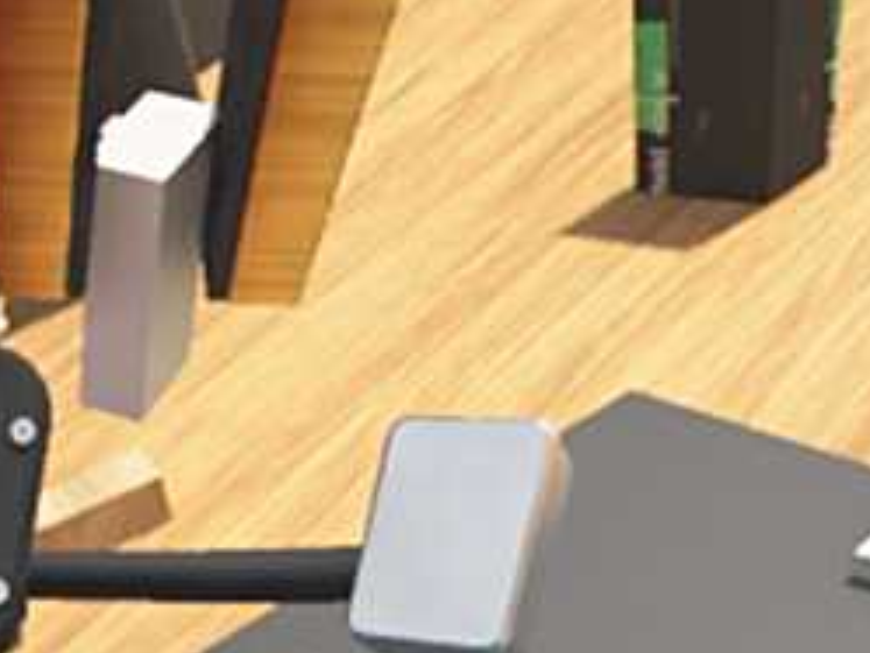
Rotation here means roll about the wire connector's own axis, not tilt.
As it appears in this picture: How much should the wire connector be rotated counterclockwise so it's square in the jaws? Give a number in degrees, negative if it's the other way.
26
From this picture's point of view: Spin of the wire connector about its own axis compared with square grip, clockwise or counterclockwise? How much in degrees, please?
26 degrees clockwise
